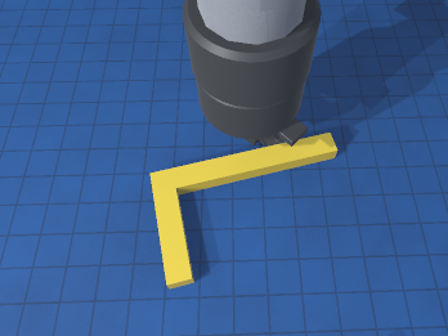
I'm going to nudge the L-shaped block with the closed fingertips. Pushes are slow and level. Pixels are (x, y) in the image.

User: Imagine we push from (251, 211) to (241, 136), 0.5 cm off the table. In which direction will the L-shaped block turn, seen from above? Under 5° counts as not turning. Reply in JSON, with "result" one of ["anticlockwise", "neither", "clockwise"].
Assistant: {"result": "anticlockwise"}
